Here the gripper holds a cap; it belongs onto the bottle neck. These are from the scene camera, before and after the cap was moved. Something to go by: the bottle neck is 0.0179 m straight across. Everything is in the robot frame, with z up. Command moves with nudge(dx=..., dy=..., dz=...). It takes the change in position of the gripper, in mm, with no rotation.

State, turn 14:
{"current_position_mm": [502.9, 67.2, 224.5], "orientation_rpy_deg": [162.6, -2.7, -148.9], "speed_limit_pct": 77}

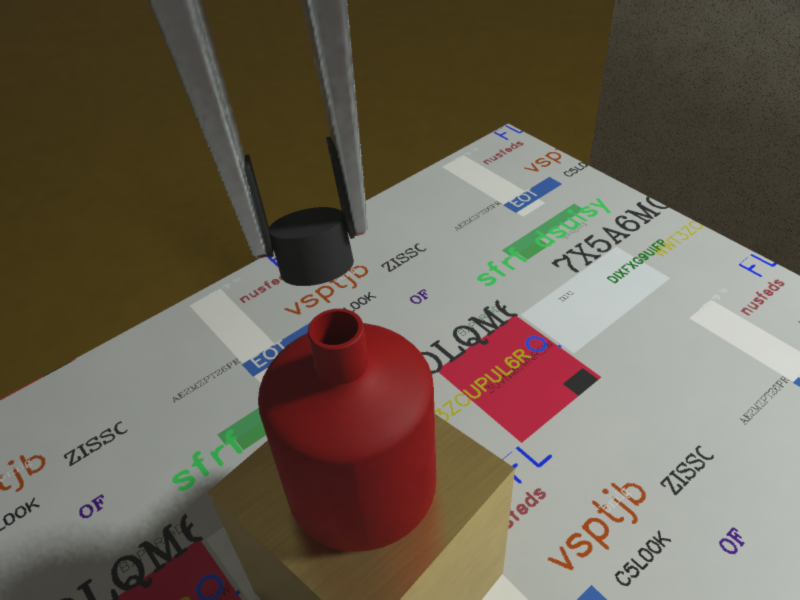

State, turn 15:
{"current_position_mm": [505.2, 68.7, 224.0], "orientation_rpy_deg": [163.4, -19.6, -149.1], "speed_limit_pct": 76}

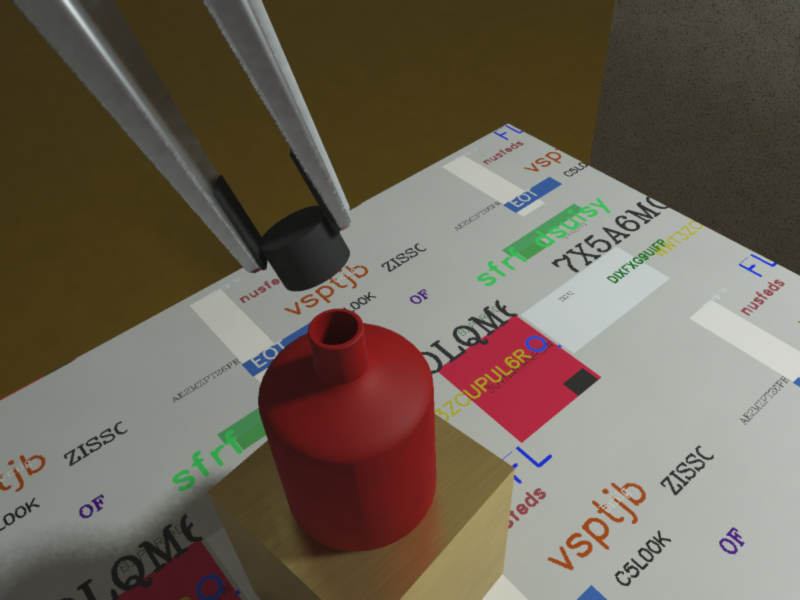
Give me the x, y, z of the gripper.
[505.2, 68.7, 224.0]
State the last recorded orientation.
[163.4, -19.6, -149.1]
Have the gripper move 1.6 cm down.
nudge(dx=0.0, dy=0.0, dz=-16.0)
